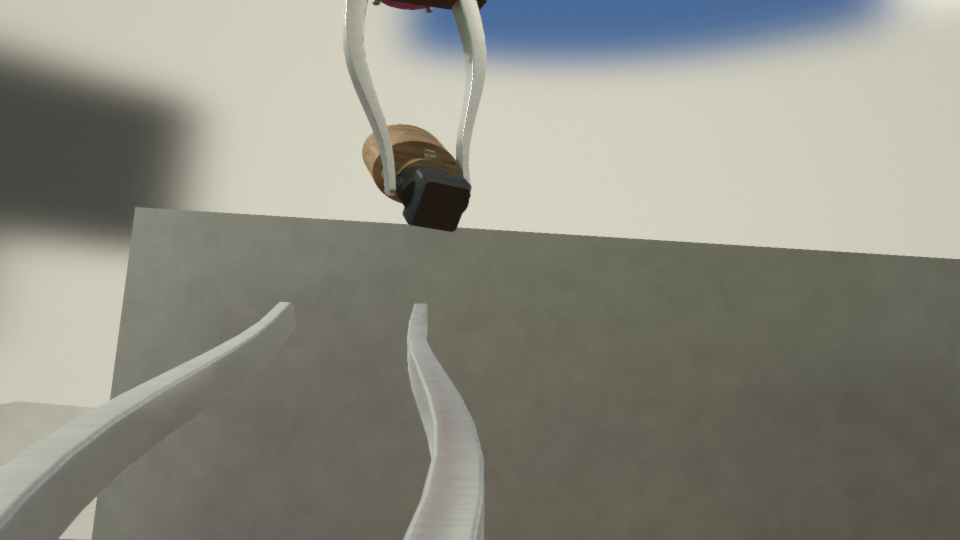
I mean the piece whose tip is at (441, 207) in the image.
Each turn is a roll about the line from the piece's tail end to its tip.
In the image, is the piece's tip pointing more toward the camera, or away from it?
Toward
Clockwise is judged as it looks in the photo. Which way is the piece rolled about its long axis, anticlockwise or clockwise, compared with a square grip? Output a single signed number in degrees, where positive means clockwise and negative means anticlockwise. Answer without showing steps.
11.9
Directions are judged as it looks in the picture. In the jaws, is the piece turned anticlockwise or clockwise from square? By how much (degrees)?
Clockwise, 11.9 deg
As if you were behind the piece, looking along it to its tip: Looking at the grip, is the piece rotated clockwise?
No
